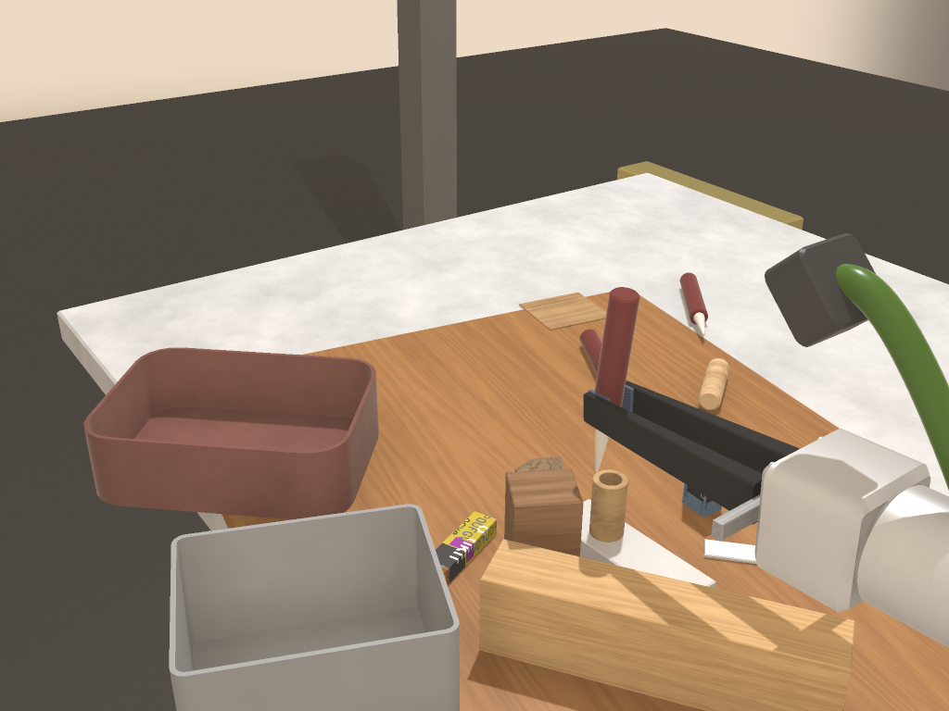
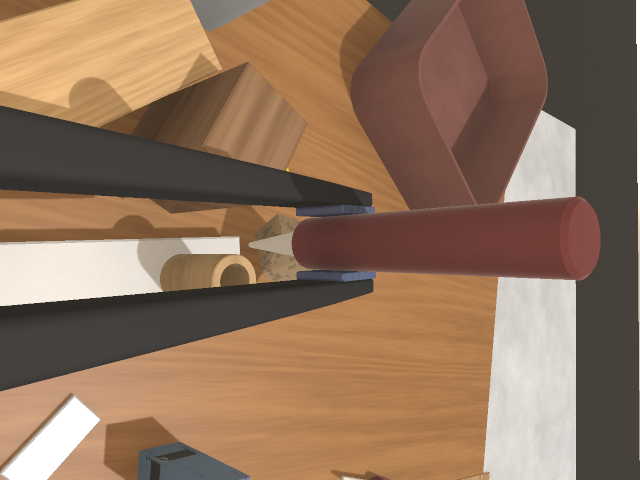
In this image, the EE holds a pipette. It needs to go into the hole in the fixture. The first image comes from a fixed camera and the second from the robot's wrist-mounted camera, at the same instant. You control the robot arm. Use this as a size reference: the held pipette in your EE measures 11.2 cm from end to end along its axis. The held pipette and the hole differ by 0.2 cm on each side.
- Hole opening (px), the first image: [610, 479]
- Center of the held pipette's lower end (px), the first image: [596, 471]
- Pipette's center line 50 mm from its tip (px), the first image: [608, 396]
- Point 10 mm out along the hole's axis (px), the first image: [611, 464]
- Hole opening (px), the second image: [235, 281]
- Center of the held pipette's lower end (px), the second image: [250, 244]
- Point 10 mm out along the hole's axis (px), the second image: [252, 282]
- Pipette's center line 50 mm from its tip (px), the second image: [349, 242]
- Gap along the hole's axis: 11.4 mm
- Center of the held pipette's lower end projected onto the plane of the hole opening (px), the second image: [231, 245]
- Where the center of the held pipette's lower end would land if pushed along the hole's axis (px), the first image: [595, 488]
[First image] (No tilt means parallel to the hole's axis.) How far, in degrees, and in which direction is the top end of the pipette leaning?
4° to the right
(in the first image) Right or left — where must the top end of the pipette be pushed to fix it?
It must be pushed to the left.
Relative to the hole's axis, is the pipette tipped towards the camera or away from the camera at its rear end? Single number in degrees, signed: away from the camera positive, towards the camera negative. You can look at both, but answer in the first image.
-4
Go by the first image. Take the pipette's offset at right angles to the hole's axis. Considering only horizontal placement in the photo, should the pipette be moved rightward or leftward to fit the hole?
It should be moved rightward.
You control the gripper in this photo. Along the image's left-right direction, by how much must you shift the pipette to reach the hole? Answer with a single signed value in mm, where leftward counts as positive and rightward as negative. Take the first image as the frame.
-8.1 mm
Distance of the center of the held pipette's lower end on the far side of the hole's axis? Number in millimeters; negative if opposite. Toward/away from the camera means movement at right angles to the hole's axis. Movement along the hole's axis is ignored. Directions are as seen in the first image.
-10.6
